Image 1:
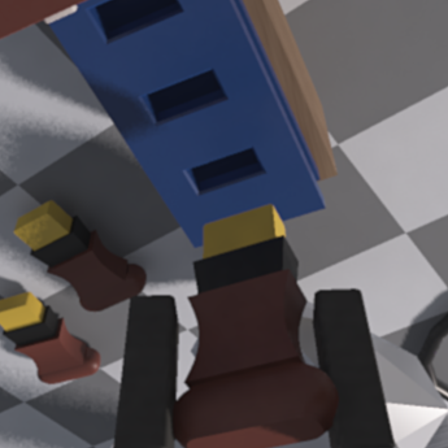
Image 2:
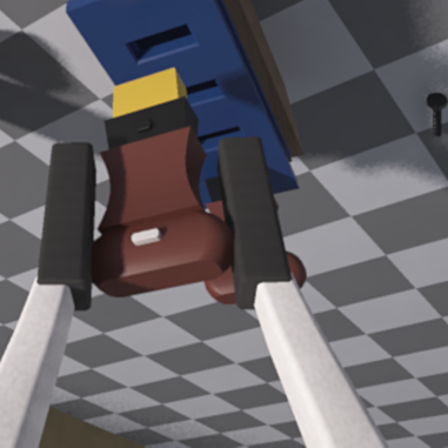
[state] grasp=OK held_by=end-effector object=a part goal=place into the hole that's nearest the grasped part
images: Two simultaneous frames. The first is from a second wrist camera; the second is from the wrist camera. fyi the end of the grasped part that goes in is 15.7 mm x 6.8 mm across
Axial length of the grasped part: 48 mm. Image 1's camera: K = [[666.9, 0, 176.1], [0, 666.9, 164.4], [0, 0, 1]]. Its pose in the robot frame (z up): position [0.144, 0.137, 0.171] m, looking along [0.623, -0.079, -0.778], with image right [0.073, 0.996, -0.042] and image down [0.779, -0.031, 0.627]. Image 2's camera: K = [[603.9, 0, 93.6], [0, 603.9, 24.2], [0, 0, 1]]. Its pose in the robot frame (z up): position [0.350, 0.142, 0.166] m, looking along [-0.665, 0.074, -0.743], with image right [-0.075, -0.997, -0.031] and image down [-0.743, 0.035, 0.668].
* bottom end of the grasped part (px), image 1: [243, 223]
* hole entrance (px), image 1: [224, 171]
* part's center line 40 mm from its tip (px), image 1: [251, 396]
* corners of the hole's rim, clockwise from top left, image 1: [185, 171], [251, 148], [263, 172], [198, 193]
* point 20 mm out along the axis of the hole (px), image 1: [225, 233]
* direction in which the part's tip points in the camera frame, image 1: [0.04, -0.65, 0.76]
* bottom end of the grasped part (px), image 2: [149, 85]
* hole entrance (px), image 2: [161, 44]
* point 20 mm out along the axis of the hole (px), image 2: [166, 103]
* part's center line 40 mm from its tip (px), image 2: [157, 240]
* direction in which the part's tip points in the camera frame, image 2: [0.03, -0.65, 0.76]
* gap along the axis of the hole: 15.6 mm
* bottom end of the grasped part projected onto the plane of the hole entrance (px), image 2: [147, 40]
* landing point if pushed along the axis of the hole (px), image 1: [241, 176]
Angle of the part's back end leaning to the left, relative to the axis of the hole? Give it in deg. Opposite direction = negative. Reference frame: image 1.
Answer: 0
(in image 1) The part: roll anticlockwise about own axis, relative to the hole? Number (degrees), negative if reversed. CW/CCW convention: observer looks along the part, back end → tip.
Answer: +1
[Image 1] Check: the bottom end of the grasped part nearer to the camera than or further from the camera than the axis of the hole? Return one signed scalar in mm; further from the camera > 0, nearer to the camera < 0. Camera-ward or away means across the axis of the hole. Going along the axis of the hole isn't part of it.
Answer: +1.6
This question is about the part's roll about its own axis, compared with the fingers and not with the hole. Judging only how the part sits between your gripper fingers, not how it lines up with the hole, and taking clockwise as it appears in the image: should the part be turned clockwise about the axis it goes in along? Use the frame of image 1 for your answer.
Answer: Yes
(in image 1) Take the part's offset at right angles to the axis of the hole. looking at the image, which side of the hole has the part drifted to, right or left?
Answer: right
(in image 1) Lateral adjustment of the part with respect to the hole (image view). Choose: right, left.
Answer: Left
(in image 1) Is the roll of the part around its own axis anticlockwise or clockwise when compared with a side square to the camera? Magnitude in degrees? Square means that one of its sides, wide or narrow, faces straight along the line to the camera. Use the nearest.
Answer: anticlockwise, 21°
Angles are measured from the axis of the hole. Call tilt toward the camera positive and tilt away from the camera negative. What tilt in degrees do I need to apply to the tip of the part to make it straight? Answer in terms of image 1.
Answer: -2°
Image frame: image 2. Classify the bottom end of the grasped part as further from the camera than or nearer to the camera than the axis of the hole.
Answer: nearer
